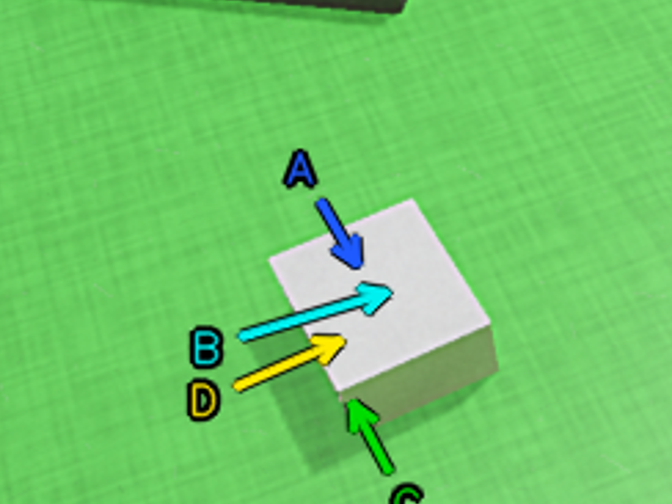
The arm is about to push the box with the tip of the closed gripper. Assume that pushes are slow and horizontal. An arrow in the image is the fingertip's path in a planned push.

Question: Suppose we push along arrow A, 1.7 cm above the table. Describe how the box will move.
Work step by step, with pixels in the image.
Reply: The push goes from (321, 202) to (356, 263).
In the image, it goes mostly down.
The center of mass is at (385, 315). Projected to the push's height, it's at (383, 308).
The push's line passes through the center of mass.
Pushing down, through the center of mass, slides it with almost no turn.
Answer: It slides along with almost no turn.
